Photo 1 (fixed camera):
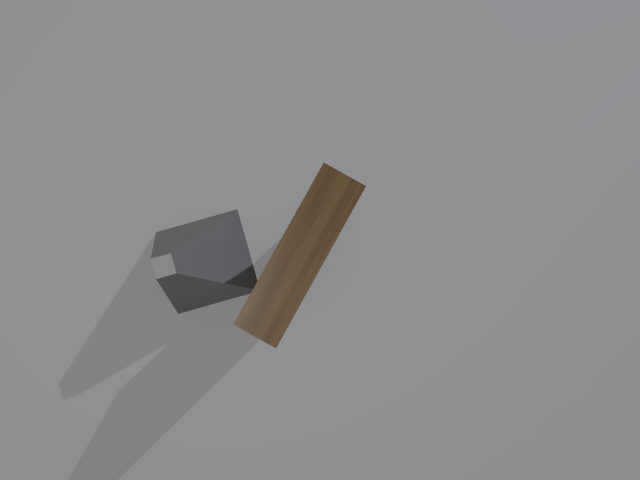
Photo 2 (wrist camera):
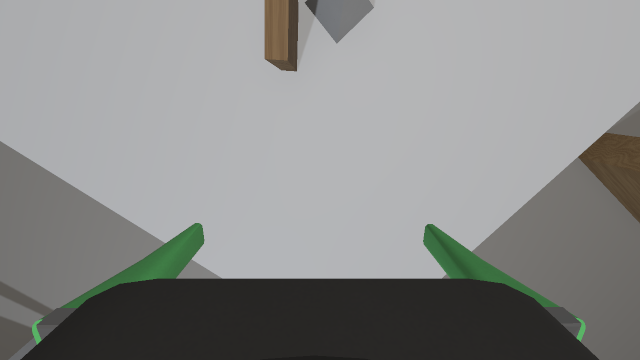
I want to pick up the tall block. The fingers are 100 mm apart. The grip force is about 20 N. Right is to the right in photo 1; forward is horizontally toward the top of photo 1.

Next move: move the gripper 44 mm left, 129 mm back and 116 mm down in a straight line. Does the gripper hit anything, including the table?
No.
